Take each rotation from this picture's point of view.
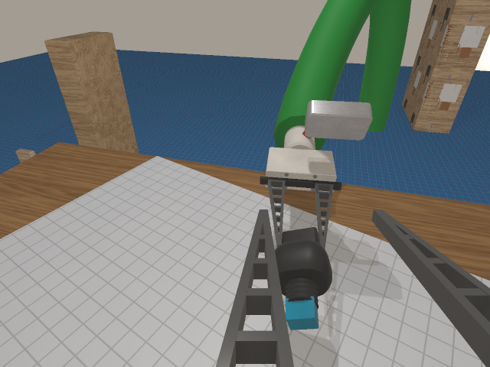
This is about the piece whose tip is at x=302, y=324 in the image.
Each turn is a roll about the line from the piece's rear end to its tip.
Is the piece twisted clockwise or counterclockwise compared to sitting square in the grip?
Counterclockwise
